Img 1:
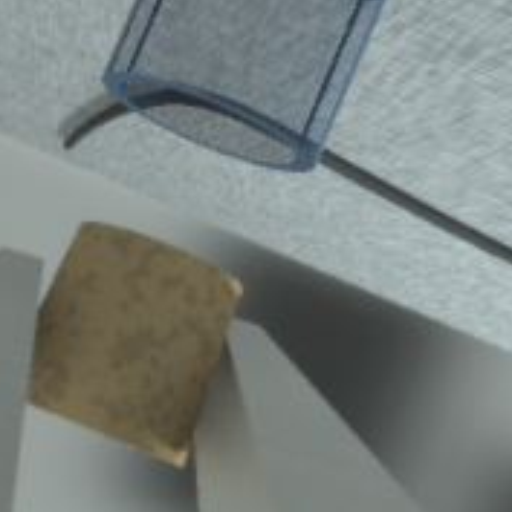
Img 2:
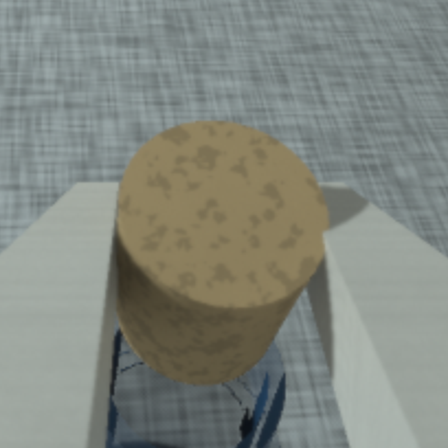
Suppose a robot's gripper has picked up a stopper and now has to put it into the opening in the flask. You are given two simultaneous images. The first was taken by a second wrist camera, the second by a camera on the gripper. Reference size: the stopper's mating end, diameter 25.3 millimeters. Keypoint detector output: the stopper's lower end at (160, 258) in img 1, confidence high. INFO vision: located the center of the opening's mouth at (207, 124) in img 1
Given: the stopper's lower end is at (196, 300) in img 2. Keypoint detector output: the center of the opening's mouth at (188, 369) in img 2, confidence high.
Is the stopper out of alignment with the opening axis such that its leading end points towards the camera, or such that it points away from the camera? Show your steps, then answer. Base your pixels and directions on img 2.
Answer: Leading end at (196, 300)
20 mm back along its center line: (217, 227)
If it were straight, that would be at (216, 215)
The difference has a component of 11.1 px towards the camera
At about 6.2 px/mm, that's 11.1 / 6.2 = 1.8 mm
Its back end leans asin(1.8 / 20) = 5° that way, so its leading end points away from the camera
Final answer: Away
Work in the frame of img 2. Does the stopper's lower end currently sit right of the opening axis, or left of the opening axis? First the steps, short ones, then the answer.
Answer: Leading end at (196, 300), opening at (188, 369)
Gap along the axis ≈ 19.6 mm
Pushed straight in, it lands at (180, 369)
Its miss has a component of 7.7 px left
Scale that way ≈ 6.29 px/mm
Offset = 7.7 / 6.29 = 1.2 mm
Final answer: Left
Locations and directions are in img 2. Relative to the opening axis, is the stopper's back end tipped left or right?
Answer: Right
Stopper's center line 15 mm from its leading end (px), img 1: (119, 358)
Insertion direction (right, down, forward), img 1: [0.39, -0.92, 0.03]
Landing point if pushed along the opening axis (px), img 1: (216, 128)
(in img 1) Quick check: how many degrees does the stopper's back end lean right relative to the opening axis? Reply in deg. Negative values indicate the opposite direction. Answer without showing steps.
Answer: 1
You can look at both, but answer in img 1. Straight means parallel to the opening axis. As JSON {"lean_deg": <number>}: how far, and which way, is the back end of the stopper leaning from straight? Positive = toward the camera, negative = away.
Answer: {"lean_deg": 5}
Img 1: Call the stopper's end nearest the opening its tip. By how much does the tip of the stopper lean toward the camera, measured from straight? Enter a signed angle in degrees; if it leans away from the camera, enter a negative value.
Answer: -5°
